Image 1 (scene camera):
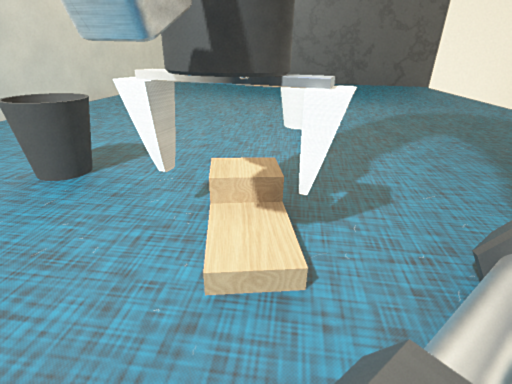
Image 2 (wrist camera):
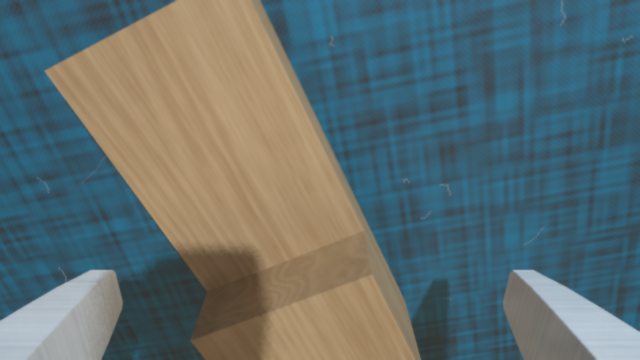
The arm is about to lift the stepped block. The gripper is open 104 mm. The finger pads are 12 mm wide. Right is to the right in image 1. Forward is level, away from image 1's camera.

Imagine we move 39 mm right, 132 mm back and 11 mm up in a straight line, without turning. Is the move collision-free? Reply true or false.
true
